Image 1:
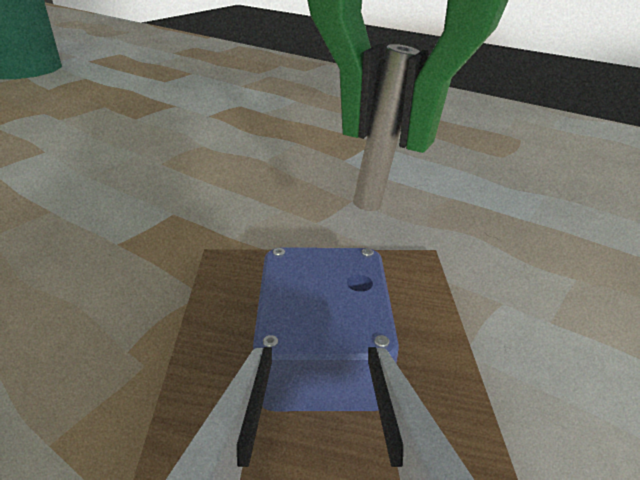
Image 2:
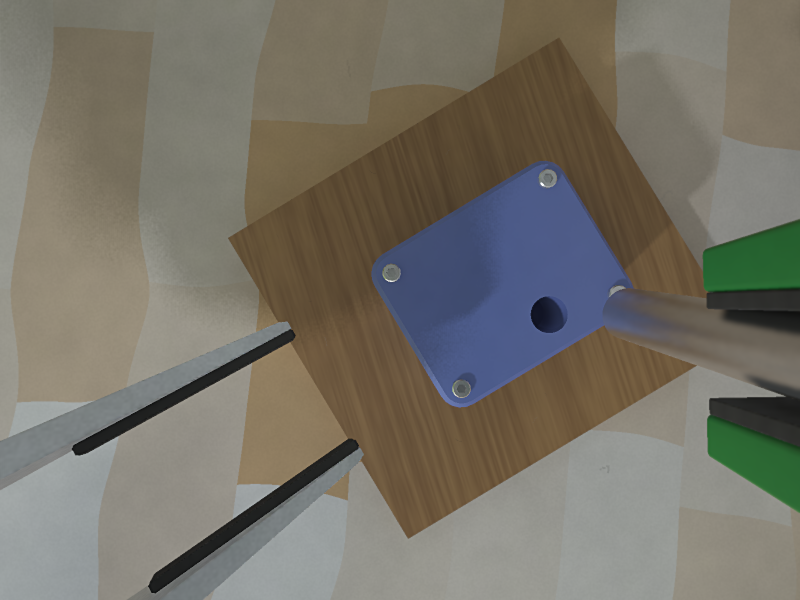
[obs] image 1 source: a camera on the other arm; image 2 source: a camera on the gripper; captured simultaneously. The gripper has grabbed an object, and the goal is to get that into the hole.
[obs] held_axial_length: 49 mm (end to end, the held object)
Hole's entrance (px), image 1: (359, 283)
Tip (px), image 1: (366, 203)
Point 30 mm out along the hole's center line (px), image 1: (365, 211)
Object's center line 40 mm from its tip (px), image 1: (396, 81)
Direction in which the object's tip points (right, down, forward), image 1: [-0.15, 0.81, 0.57]
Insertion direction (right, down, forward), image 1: [-0.01, 0.82, 0.57]
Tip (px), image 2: (627, 313)
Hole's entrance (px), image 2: (549, 314)
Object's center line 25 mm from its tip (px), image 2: (754, 344)
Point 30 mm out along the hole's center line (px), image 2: (607, 319)
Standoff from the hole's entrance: 31.1 mm
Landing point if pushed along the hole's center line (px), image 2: (560, 310)
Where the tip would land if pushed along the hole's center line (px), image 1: (360, 277)

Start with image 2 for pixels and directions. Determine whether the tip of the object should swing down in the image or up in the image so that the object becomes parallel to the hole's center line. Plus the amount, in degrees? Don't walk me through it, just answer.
Down, 6.6°

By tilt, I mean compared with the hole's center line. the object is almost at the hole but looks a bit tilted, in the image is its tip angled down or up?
its tip is angled up.

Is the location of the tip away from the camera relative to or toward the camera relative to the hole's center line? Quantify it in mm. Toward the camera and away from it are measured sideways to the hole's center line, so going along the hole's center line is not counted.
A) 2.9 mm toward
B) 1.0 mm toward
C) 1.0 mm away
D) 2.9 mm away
D

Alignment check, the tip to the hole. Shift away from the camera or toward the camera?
Toward

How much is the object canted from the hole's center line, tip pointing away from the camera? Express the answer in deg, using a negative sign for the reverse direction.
-4.3

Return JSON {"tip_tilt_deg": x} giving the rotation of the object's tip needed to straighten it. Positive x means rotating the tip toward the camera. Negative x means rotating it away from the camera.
{"tip_tilt_deg": -4.3}

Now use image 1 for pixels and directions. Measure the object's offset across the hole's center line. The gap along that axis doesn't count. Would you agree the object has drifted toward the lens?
No

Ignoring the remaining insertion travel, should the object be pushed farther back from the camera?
No.
